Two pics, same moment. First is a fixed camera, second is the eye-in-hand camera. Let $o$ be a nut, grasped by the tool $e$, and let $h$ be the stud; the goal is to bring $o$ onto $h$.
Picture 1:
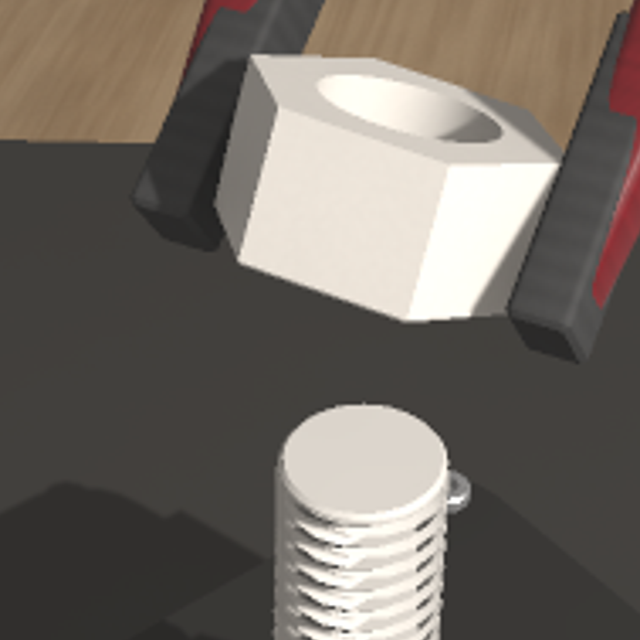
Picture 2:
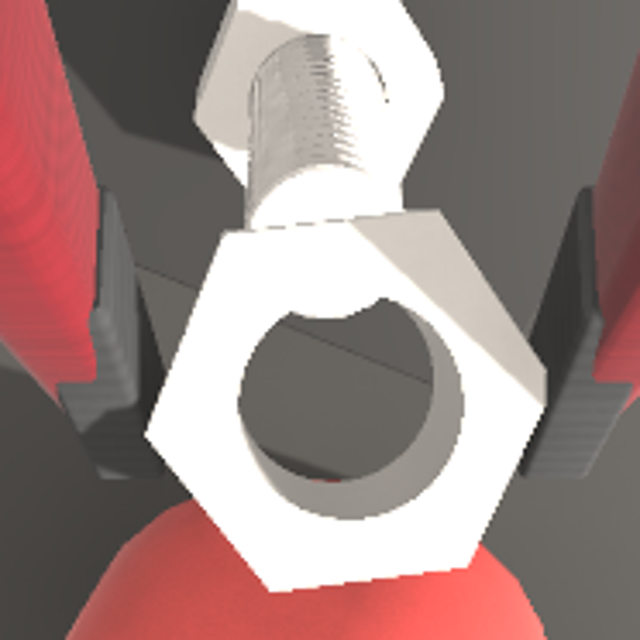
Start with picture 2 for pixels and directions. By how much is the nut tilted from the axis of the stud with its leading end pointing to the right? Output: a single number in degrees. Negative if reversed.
-4.5
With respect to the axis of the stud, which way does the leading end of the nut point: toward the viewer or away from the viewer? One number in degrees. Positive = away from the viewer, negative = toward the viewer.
22.6
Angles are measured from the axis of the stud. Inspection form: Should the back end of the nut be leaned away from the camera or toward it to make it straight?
The back end should be leaned 22.6° away from the camera.
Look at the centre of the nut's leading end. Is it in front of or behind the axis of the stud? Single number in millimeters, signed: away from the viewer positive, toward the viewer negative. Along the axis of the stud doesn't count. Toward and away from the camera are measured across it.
1
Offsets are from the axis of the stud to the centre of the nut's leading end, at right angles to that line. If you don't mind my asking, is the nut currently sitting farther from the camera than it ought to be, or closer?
farther
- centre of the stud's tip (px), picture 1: (363, 457)
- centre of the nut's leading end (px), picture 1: (369, 257)
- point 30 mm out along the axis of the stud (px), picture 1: (374, 188)
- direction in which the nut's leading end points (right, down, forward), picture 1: [-0.27, 0.95, 0.17]
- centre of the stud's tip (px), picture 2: (325, 246)
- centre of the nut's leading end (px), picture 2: (335, 384)
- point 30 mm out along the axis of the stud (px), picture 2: (332, 414)
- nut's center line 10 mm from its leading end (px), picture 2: (346, 402)
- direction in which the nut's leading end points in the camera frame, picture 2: [-0.08, -0.32, 0.94]
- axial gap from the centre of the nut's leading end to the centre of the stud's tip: 24 mm
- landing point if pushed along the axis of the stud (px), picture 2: (328, 257)
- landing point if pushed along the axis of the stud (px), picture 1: (361, 466)
